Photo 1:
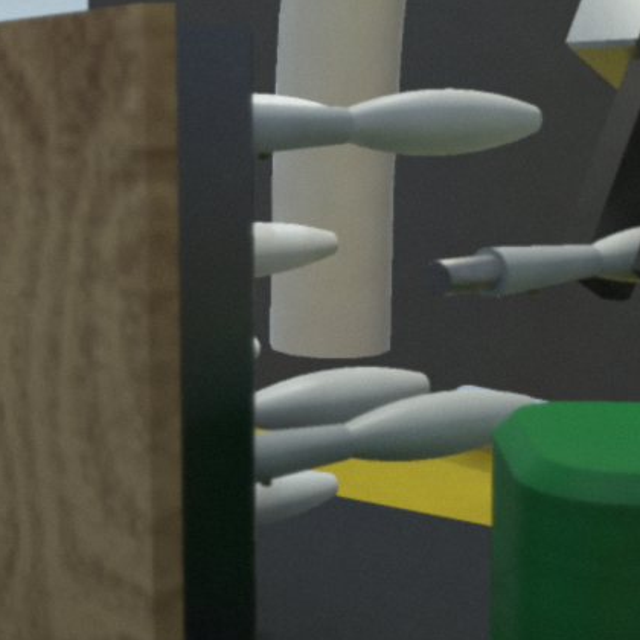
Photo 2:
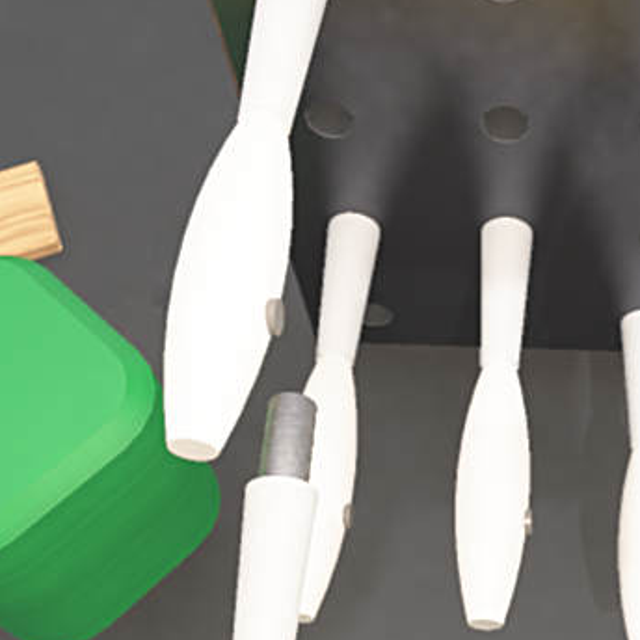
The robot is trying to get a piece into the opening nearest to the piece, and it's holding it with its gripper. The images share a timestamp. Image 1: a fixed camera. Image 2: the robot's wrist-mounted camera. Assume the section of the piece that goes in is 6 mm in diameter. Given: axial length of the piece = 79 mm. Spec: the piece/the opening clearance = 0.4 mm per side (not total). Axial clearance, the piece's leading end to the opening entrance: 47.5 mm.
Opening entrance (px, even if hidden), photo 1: (204, 300)
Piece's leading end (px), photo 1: (437, 278)
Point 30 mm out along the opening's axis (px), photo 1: (362, 283)
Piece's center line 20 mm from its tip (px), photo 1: (520, 268)
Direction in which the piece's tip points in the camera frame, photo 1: [-0.84, 0.08, -0.54]
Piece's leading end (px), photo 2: (293, 404)
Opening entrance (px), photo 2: (330, 119)
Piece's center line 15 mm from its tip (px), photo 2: (279, 515)
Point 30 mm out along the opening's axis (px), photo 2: (301, 285)
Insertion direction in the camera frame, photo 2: [0.04, -0.87, 0.48]
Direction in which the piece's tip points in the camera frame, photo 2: [0.00, -0.88, 0.48]
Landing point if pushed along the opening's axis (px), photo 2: (341, 123)
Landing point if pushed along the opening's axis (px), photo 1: (198, 304)
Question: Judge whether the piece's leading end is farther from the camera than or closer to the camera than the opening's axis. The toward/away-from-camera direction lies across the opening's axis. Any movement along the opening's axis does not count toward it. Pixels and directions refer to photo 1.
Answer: Farther
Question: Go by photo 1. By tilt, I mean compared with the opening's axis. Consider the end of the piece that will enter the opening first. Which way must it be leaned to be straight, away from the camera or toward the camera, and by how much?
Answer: Away from the camera, 2°
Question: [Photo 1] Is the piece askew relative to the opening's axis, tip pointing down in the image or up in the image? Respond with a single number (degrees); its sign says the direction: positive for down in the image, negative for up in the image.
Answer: 0
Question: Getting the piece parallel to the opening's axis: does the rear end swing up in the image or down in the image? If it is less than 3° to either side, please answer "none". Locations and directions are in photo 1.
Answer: none
